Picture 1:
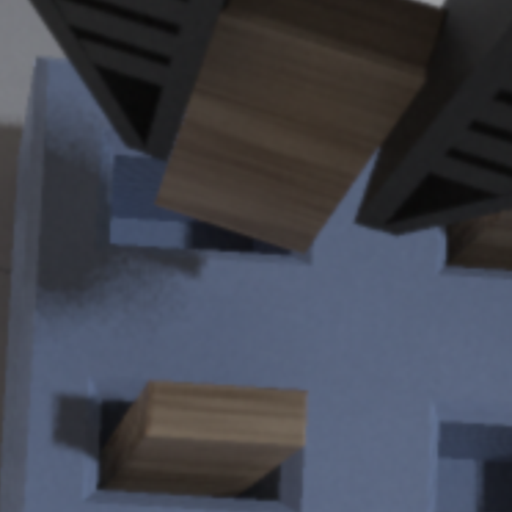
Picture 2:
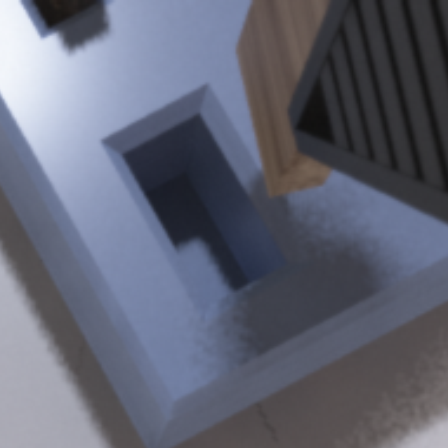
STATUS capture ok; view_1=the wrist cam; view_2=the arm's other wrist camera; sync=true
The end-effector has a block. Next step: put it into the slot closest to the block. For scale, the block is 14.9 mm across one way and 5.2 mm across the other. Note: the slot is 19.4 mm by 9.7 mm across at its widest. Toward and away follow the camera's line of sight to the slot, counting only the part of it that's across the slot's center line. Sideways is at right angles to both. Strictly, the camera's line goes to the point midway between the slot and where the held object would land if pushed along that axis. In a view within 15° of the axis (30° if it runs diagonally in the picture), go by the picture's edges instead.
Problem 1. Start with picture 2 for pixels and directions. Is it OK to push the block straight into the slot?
Not yet. Swing the block's rear end 2.1 deg left and 2.1 deg to the far side, pivoting on its tip. Roll it 16.2 deg counterclockwise, as seen from its rear end. Move the block 4.1 mm left and 4.8 mm to the near side. Then slide it straight in.
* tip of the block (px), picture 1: (237,205)
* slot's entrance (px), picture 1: (206,196)
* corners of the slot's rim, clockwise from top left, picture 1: (117,145), (300,158), (296,248), (112,235)
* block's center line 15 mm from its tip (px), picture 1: (285,110)
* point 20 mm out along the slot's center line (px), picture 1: (271,76)
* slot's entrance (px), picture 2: (206,201)
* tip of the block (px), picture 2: (277,119)
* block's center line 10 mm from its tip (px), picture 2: (304,62)
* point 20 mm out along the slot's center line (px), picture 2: (238,96)
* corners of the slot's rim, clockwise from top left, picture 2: (122,146), (201,104), (291,256), (210,300)
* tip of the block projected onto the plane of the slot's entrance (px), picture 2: (257,171)
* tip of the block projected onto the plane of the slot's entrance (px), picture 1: (206,256)
